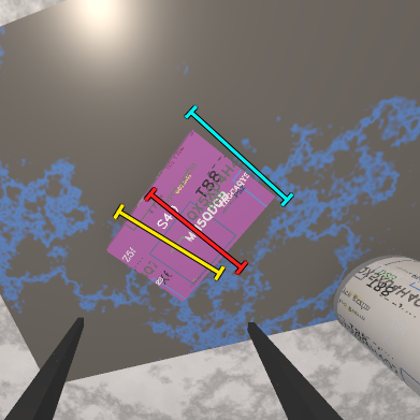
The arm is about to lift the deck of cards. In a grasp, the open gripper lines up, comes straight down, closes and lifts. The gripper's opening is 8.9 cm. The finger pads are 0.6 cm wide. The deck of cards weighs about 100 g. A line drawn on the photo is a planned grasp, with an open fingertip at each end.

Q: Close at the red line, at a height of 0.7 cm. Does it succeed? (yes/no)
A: no
